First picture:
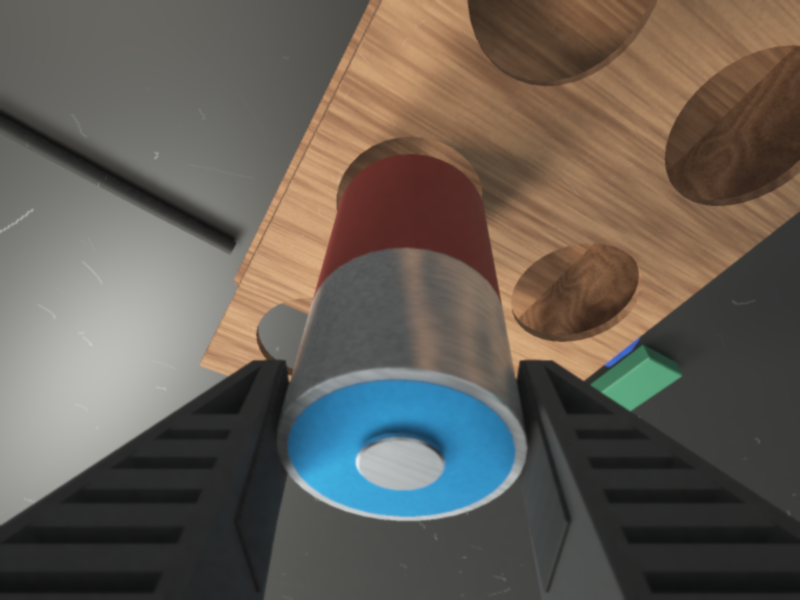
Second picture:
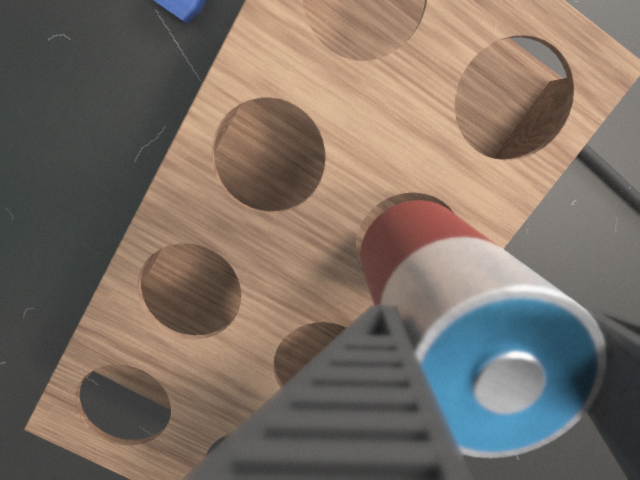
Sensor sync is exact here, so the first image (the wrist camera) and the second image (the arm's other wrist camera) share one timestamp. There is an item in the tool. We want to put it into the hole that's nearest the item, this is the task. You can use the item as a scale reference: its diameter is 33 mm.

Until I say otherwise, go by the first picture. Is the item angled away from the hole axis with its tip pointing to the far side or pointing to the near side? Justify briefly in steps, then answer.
Tip at (411, 224)
50 mm back along its center line: (403, 394)
If it were straight, that would be at (414, 402)
The difference has a component of 8.4 px to the near side
At about 4.25 px/mm, that's 8.4 / 4.25 = 2.0 mm
Its rear end leans asin(2.0 / 50) = 2° that way, so its tip points to the far side
Final answer: Far side
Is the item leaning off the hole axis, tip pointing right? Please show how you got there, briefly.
Tip at (411, 224)
50 mm back along its center line: (403, 394)
If it were straight, that would be at (414, 402)
The difference has a component of 10.8 px left
At about 6.7 px/mm, that's 10.8 / 6.7 = 1.6 mm
Its rear end leans asin(1.6 / 50) = 2° that way, so its tip points right
Final answer: Yes
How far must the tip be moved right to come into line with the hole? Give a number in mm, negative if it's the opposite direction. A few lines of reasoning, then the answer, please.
Tip at (411, 224), hole at (410, 208)
Gap along the axis ≈ 7.2 mm
Pushed straight in, it lands at (410, 207)
Its miss has a component of 0.8 px right
Scale that way ≈ 4.26 px/mm
Offset = 0.8 / 4.26 = 0.2 mm
Final answer: -0.2
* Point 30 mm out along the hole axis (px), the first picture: (411, 289)
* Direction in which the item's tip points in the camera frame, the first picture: [0.03, -0.63, 0.78]
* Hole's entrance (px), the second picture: (409, 245)
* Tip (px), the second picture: (413, 252)
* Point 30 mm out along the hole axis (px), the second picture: (434, 280)
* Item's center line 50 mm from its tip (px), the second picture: (479, 343)
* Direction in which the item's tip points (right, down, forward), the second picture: [-0.03, -0.31, 0.95]
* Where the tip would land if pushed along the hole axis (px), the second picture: (408, 246)
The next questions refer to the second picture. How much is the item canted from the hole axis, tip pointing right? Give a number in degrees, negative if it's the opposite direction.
-2
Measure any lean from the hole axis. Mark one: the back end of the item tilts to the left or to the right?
right
